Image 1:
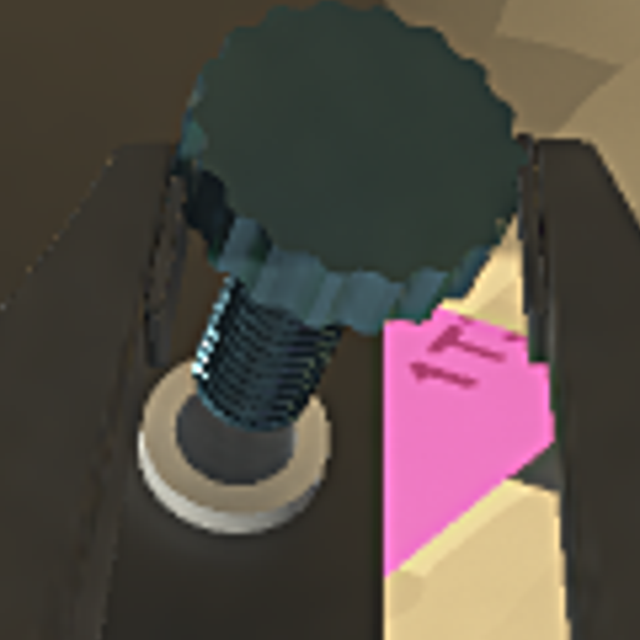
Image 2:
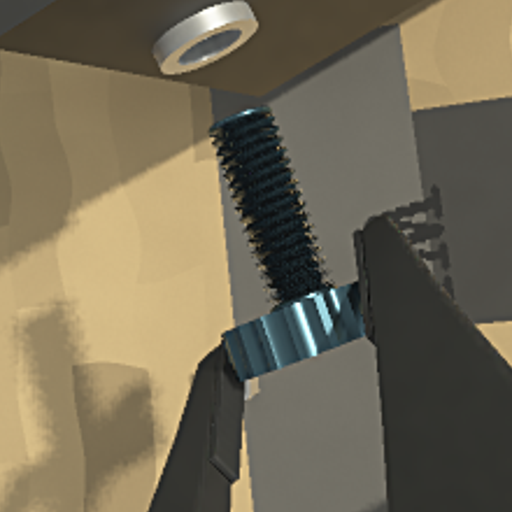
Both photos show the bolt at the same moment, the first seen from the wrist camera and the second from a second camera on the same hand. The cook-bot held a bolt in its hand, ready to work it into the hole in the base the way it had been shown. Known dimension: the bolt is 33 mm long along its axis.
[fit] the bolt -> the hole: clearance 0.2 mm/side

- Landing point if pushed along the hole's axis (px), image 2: [203, 45]
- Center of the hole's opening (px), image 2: [210, 47]
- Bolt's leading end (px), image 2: [239, 118]

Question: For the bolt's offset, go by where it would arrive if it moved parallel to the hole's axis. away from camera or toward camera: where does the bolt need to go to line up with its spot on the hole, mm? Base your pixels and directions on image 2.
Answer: away from camera, 2.3 mm

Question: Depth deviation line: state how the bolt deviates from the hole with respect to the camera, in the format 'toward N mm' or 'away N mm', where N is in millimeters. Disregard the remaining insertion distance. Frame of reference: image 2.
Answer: toward 2.3 mm
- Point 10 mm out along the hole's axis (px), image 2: [240, 107]

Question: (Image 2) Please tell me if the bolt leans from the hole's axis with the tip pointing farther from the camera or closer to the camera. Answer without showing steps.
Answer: Closer
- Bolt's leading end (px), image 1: [251, 381]
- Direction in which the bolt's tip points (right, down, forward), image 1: [-0.24, 0.53, 0.81]
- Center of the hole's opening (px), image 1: [236, 432]
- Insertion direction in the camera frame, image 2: [-0.45, -0.84, 0.30]
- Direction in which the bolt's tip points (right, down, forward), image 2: [-0.34, -0.90, 0.27]
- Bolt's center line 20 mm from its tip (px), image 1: [314, 241]
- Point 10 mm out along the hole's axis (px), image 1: [249, 368]

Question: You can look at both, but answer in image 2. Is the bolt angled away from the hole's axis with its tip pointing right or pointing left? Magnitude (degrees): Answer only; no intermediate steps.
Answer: 7 degrees right

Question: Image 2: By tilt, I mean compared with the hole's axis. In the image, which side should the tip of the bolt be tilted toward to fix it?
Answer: Left
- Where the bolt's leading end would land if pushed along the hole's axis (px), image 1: [235, 457]
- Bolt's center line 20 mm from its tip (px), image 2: [287, 255]
